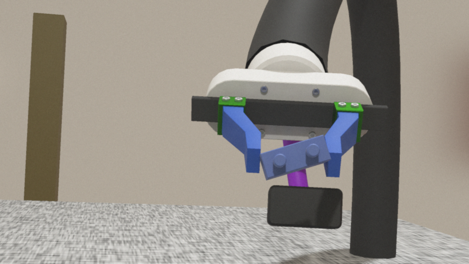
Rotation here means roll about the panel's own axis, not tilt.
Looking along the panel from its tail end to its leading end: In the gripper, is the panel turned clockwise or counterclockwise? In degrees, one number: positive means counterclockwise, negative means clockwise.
-20
